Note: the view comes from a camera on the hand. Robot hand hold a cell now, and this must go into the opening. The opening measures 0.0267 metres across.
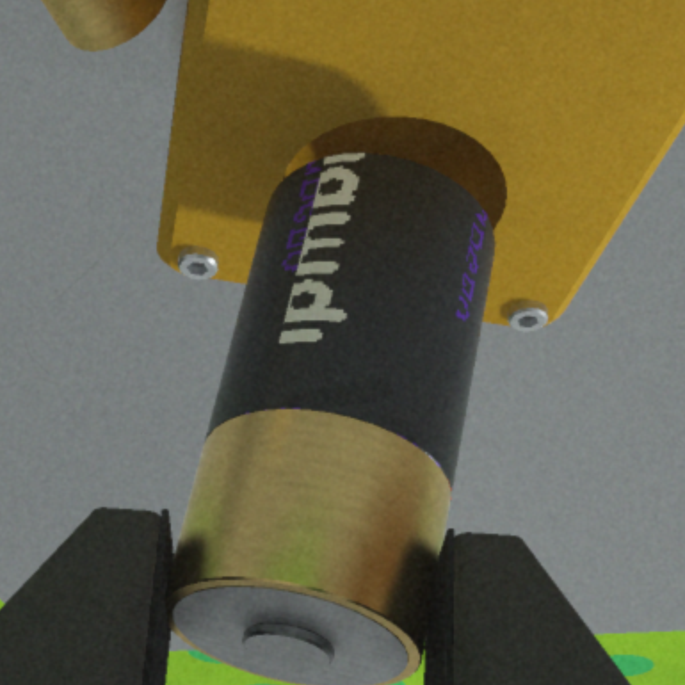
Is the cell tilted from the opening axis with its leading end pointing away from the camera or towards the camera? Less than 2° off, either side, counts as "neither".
neither

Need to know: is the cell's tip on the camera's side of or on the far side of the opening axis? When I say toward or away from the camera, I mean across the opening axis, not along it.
Camera's side

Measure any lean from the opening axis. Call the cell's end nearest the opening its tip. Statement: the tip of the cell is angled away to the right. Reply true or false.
true

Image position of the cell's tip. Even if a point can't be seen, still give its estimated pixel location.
(379, 235)

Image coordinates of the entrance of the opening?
(392, 200)

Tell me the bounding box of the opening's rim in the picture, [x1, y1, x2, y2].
[280, 116, 506, 270]

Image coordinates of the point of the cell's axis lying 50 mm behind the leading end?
(289, 640)

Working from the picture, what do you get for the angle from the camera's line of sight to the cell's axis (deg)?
51°

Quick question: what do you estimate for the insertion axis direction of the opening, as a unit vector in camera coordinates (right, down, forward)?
[0.07, -0.92, 0.38]

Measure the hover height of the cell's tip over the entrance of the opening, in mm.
9.2 mm

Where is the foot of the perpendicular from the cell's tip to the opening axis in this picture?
(389, 263)

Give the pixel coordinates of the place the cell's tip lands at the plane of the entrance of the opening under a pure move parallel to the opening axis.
(382, 170)

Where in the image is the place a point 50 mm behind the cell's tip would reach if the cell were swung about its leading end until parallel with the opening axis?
(361, 650)

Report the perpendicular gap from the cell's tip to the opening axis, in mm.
5.1 mm
